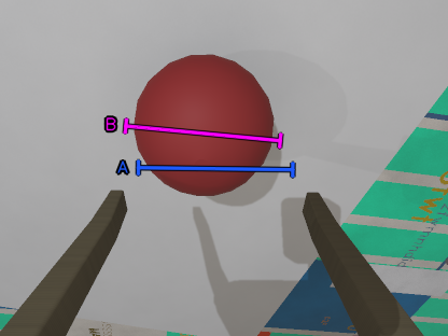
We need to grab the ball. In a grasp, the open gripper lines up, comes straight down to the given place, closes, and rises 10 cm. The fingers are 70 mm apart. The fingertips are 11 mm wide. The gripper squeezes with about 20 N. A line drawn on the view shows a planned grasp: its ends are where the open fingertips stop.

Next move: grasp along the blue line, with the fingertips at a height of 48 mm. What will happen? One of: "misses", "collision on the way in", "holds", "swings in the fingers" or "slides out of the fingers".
slides out of the fingers
